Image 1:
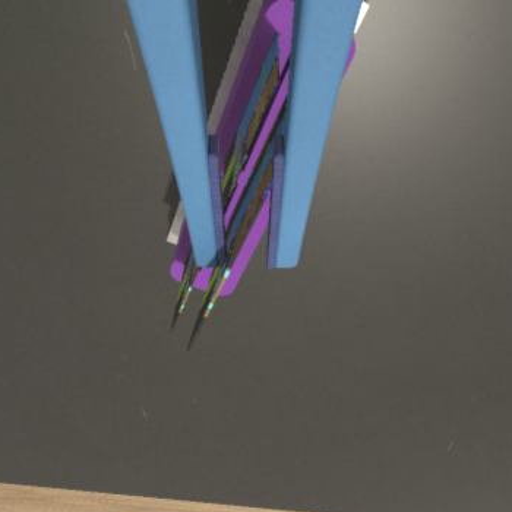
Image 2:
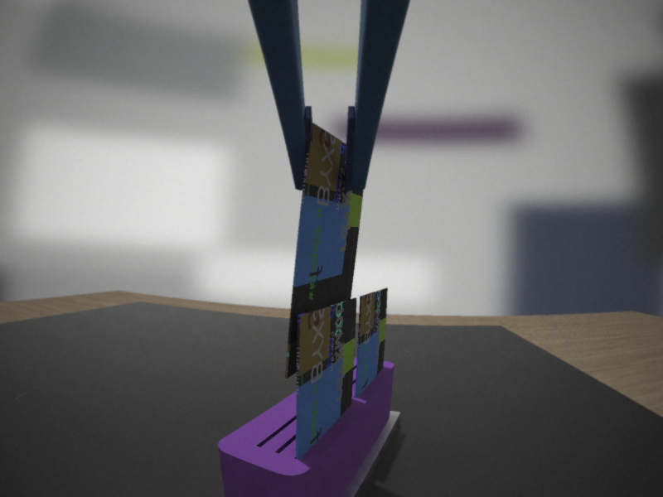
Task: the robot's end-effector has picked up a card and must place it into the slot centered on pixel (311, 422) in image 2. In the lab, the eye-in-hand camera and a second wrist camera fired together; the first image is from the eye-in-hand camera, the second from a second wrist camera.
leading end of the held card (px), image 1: (257, 159)
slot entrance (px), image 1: (266, 112)
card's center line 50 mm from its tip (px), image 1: (242, 215)
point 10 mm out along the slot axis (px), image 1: (266, 122)
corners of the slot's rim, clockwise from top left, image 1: (294, 42), (298, 44), (244, 171), (240, 169)
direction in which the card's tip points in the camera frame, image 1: [0.11, -0.64, 0.76]
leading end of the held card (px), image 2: (320, 354)
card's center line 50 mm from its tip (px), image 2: (333, 234)
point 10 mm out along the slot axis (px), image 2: (311, 401)
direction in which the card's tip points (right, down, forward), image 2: [-0.11, 0.99, 0.09]
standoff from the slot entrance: 28.8 mm
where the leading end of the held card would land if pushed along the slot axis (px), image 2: (318, 416)
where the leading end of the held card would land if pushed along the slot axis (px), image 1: (259, 128)
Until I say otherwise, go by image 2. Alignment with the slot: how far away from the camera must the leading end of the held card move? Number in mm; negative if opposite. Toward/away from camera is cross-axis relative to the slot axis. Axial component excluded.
-6.4
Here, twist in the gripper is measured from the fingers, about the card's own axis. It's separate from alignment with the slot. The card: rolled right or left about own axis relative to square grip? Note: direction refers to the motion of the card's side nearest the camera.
left
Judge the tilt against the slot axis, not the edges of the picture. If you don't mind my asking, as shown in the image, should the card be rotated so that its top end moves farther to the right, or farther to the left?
Its top end should move 4.0° farther to the left.
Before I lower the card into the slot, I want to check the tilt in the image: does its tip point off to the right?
No
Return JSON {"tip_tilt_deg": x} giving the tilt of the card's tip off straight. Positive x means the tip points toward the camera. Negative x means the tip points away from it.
{"tip_tilt_deg": -6.7}
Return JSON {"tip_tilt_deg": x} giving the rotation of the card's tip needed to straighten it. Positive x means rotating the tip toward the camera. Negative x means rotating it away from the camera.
{"tip_tilt_deg": 6.7}
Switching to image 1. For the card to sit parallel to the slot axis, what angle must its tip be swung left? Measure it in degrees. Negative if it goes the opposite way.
+4.4
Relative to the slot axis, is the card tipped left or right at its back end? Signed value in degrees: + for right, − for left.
-4.4
